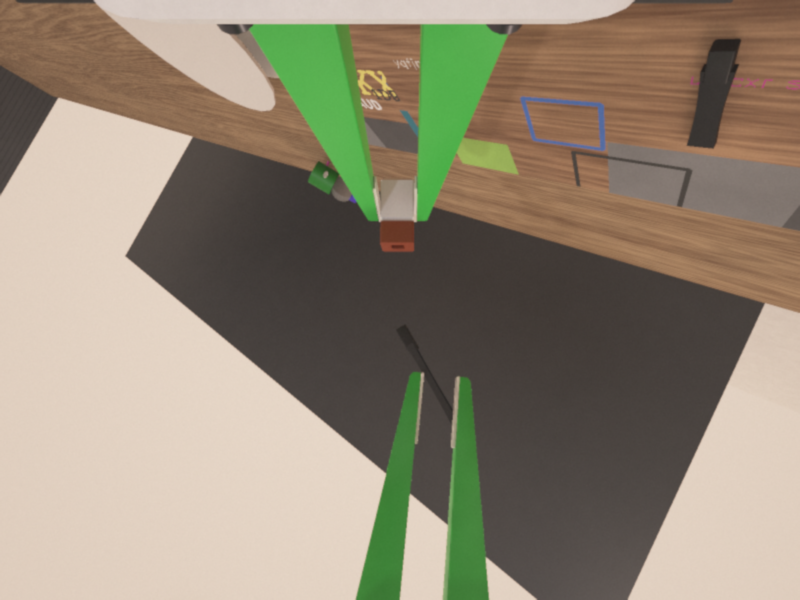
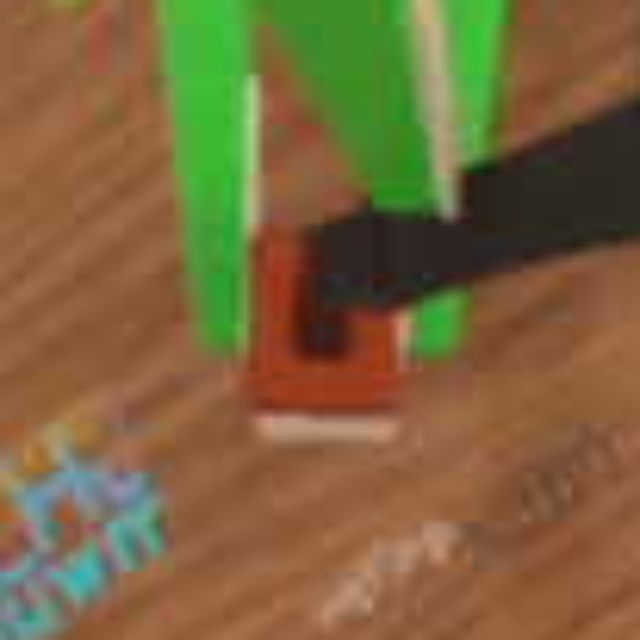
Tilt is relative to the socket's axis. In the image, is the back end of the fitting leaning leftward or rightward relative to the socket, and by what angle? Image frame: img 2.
Rightward, 30°
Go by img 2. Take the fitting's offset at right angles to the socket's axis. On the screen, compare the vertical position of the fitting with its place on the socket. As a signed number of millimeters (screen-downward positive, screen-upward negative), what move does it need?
-1.7 mm
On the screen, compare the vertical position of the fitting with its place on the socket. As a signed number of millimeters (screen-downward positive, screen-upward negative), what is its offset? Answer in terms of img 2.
+1.7 mm
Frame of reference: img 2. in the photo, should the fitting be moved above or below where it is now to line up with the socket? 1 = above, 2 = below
1
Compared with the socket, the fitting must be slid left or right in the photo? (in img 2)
Left
